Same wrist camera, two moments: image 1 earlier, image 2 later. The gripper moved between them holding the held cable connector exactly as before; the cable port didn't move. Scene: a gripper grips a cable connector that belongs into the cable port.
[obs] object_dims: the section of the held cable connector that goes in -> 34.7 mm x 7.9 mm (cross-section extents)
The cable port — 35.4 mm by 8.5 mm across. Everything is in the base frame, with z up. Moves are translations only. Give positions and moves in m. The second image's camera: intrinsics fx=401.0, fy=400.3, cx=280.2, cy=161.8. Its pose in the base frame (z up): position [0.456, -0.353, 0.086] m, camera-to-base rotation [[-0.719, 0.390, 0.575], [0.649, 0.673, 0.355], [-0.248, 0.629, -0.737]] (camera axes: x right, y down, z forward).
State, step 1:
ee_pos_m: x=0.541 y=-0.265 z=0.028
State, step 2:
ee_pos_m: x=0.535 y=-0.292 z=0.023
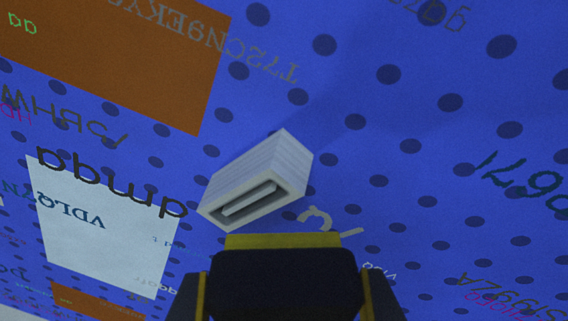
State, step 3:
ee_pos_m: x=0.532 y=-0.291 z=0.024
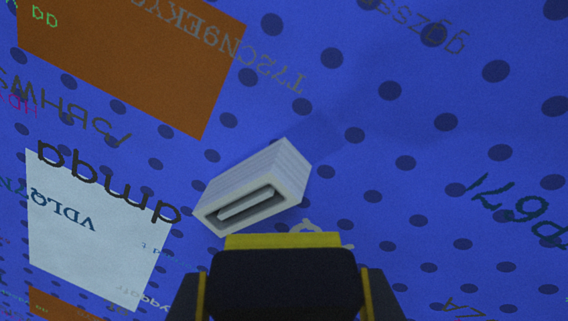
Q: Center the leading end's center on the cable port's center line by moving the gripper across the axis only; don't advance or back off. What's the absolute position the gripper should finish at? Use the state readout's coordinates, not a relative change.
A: x=0.550 y=-0.299 z=0.024
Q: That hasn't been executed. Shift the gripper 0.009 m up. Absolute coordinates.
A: x=0.532 y=-0.291 z=0.033
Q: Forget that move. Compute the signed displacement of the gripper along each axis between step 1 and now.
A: x=-0.009 y=-0.026 z=-0.004
